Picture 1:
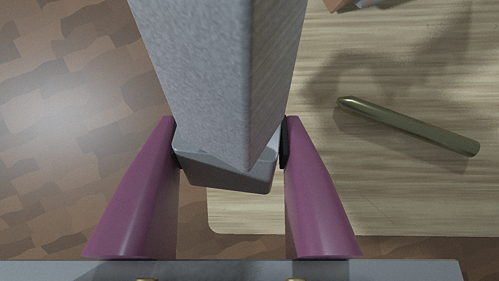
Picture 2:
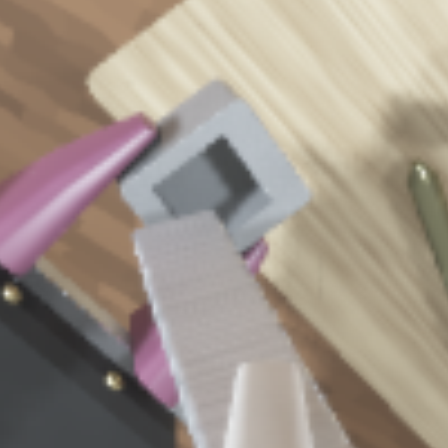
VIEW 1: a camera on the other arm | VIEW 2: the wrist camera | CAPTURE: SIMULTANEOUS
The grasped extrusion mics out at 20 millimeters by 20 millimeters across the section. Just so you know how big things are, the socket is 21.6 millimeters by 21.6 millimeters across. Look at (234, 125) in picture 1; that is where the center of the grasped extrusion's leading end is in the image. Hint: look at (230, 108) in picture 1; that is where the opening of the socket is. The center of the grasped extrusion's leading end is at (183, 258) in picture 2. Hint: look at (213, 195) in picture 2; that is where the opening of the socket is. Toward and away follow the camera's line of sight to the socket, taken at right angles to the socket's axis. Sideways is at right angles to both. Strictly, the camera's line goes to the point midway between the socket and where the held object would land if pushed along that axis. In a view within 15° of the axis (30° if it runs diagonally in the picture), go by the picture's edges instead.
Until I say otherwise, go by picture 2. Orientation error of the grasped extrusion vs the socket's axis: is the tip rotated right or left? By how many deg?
Right, 1°
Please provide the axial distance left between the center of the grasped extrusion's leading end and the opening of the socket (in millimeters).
12 mm
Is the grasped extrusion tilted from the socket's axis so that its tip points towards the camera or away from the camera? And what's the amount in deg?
0°
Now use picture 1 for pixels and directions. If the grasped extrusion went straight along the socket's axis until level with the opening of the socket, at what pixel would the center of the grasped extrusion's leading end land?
(235, 148)
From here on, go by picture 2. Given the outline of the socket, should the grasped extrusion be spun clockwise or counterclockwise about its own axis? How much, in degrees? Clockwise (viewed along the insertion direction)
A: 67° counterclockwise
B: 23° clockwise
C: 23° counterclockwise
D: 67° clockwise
C
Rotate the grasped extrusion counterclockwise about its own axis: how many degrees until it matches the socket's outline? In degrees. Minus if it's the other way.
23
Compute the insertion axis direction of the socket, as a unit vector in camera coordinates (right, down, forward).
[-0.23, -0.34, 0.91]
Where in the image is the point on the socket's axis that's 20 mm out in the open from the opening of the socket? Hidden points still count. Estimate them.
(229, 220)
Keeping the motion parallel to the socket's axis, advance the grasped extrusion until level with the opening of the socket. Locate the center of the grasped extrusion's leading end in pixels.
(175, 242)
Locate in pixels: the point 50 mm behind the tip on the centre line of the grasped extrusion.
(222, 348)
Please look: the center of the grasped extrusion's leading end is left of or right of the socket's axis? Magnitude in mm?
Left, 13 mm
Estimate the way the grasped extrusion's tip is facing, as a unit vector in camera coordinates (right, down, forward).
[-0.22, -0.35, 0.91]
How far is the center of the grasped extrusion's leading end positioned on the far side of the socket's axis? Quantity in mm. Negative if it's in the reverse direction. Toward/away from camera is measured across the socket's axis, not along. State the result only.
6
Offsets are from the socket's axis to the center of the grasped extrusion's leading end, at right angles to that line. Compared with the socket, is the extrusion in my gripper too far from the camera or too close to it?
It's too far from the camera.
